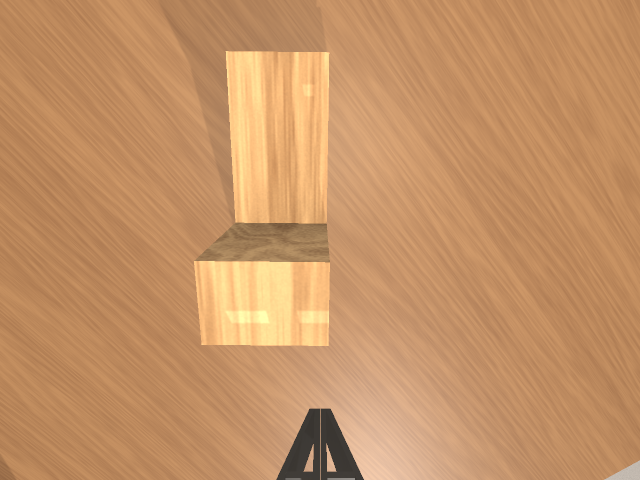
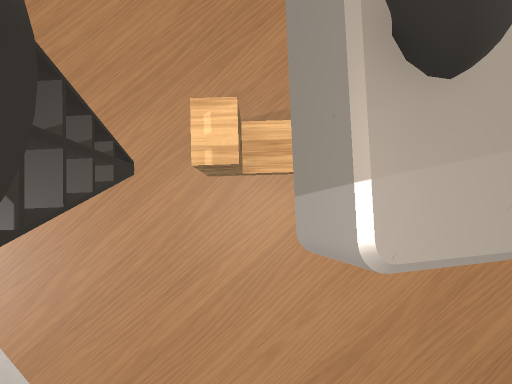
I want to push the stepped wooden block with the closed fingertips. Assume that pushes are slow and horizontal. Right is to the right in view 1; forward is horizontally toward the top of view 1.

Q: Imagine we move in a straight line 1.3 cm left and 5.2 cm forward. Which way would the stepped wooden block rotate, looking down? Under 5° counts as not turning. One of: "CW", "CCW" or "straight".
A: straight
